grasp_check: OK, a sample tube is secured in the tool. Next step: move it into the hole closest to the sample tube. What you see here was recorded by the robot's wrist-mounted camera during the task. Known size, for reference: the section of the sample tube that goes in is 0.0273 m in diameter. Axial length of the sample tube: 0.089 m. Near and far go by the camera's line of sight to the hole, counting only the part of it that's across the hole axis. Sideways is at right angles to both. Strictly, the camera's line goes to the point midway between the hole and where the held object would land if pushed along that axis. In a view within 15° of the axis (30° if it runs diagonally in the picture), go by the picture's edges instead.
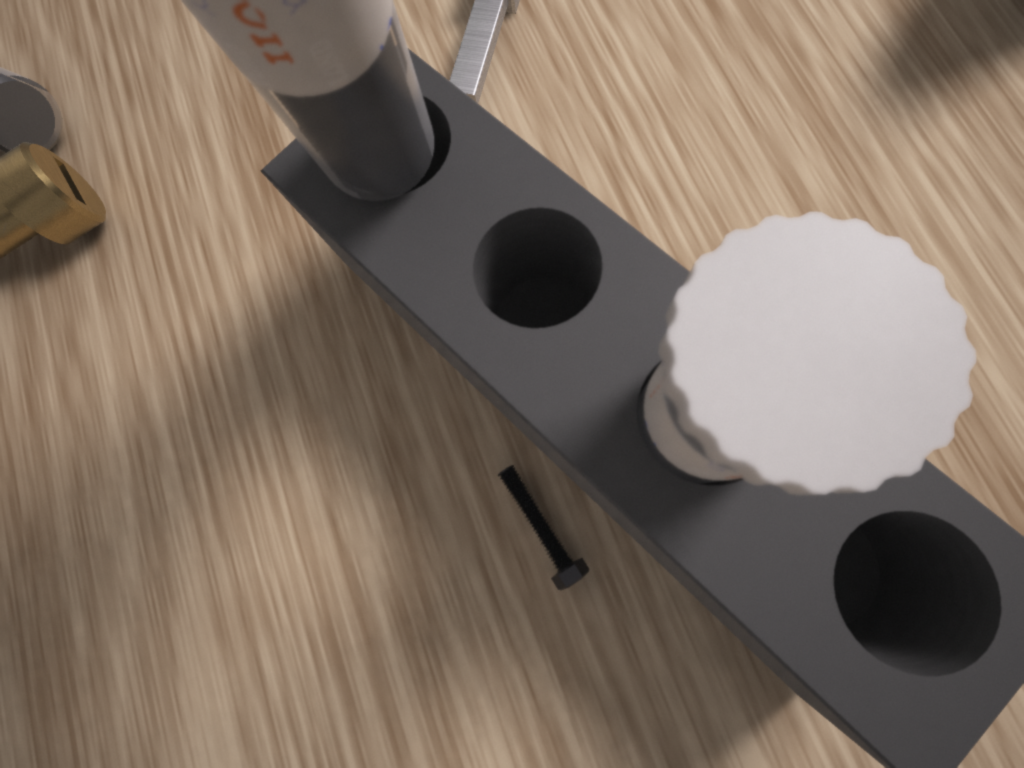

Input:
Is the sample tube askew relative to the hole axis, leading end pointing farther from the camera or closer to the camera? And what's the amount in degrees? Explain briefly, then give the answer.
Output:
If it were straight, the sample tube would be seen about 40° from end-on
It's seen about 29° from end-on
Its upper end leans 40 - 29 = 11° closer to the camera, so its leading end points farther from the camera
Answer: farther, 11°

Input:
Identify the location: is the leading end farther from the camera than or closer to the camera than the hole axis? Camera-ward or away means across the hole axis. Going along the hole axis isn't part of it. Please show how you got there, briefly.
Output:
Leading end at (377, 145), hole at (392, 142)
Gap along the axis ≈ 3.7 mm
Pushed straight in, it lands at (382, 155)
Its miss has a component of 7.2 px closer to the camera
Scale that way ≈ 3.53 px/mm
Offset = 7.2 / 3.53 = 2.0 mm
Answer: closer
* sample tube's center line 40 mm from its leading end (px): (313, 27)
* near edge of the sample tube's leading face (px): (400, 191)
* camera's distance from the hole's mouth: 14.8 cm
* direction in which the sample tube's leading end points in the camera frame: [0.00, 0.04, 1.00]
